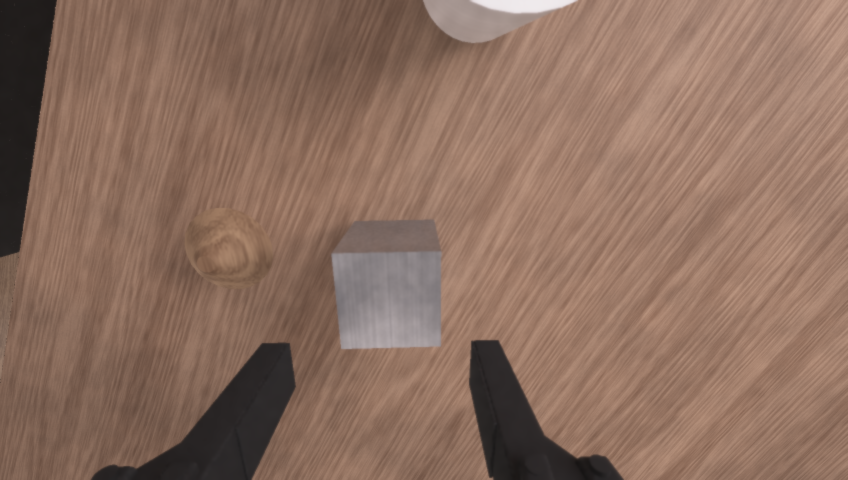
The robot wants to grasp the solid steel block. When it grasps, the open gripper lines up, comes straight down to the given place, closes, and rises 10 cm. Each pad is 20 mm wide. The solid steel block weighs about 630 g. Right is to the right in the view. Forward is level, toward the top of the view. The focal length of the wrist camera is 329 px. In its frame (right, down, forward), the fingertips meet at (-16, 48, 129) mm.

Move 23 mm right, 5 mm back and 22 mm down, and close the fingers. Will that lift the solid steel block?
No
